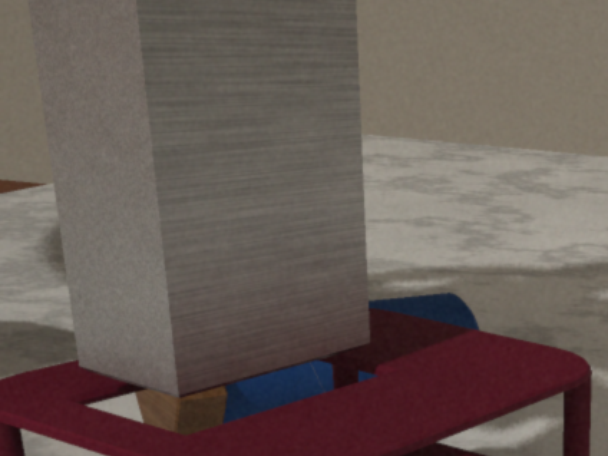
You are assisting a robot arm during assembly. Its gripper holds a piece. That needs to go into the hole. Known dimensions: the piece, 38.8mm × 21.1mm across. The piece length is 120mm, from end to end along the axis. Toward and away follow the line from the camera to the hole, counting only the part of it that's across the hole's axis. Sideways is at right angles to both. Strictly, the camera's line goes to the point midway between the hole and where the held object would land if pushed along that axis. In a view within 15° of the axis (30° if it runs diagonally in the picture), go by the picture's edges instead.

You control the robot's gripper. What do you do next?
It's lined up and straight, so guide it straight in.
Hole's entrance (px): [241, 382]
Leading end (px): [233, 358]
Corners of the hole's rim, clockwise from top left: [71, 398], [285, 343], [391, 369], [186, 432]
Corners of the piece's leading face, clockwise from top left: [88, 371], [278, 325], [363, 347], [179, 398]
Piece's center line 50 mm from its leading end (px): [204, 18]
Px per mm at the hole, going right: 6.7
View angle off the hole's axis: 73.2°
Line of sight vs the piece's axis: 73.8°
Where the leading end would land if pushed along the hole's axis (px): [236, 381]
